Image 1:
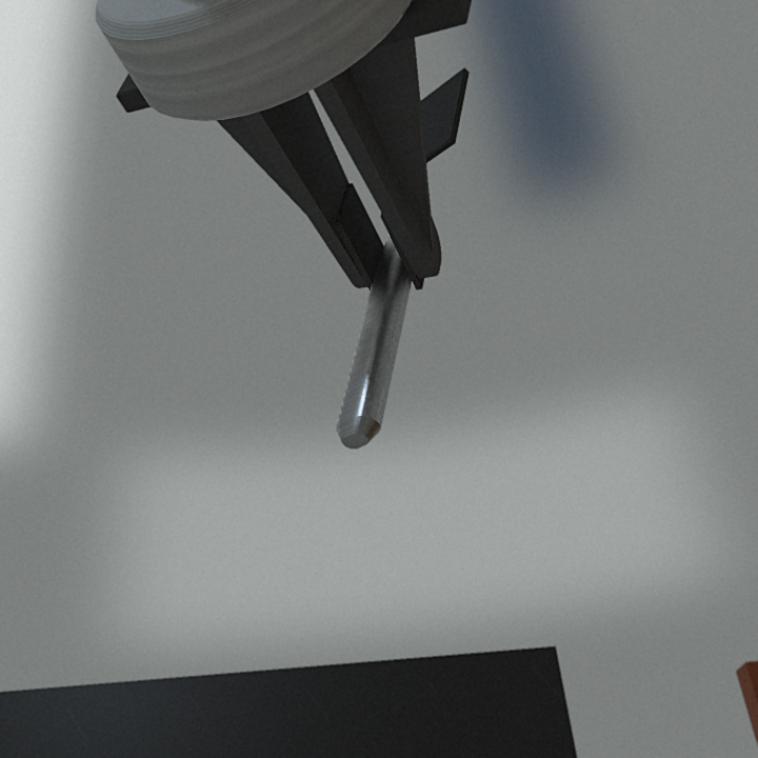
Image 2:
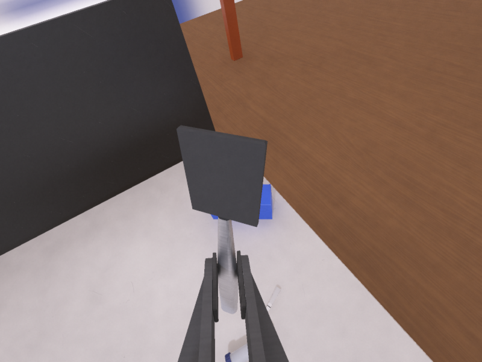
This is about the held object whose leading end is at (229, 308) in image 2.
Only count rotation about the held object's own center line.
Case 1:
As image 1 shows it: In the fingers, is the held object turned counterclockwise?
yes

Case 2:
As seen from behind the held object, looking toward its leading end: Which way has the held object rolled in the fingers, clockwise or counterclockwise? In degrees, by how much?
clockwise, 24 degrees

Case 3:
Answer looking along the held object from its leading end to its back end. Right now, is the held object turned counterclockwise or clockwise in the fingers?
counterclockwise
